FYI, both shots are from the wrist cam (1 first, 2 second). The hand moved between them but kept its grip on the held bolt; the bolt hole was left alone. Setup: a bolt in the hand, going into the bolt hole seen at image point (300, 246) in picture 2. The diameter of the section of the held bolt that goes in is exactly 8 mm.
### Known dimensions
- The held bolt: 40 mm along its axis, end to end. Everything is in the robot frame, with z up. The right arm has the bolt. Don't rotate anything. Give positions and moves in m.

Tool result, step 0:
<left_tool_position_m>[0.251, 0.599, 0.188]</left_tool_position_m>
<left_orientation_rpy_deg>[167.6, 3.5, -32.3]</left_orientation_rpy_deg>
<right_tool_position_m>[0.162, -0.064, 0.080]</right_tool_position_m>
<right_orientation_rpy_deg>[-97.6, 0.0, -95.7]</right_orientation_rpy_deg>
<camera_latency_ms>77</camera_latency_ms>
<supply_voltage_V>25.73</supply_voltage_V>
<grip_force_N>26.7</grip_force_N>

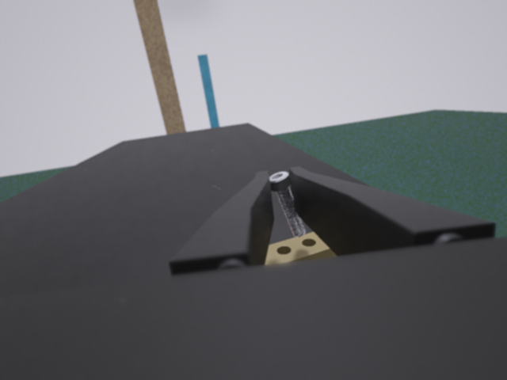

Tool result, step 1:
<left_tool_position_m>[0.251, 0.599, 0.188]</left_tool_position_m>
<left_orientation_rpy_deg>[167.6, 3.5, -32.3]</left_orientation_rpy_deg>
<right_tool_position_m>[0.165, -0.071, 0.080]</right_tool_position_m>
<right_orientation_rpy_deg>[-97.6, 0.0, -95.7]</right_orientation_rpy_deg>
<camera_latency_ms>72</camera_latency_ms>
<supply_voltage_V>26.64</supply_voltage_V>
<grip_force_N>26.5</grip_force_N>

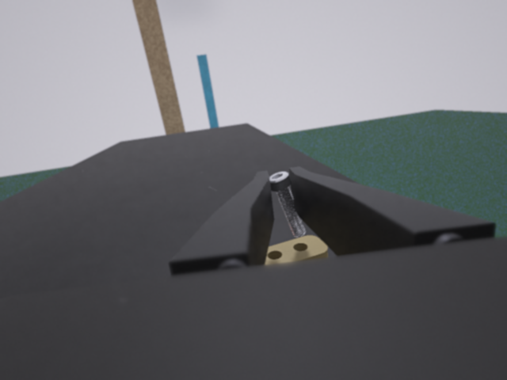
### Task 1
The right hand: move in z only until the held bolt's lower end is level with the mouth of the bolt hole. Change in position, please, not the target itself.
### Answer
[0.000, 0.000, -0.010]
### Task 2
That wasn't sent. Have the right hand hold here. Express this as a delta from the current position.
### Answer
[0.000, 0.000, 0.000]
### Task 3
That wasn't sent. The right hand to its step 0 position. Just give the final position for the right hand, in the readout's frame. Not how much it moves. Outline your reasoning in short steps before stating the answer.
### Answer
Now at [0.165, -0.071, 0.080]
Move by [-0.003, 0.007, 0.000]
x: 0.165 - 0.003 = 0.162
y: -0.071 + 0.007 = -0.064
z: 0.080 + 0.000 = 0.080
Answer: [0.162, -0.064, 0.080]
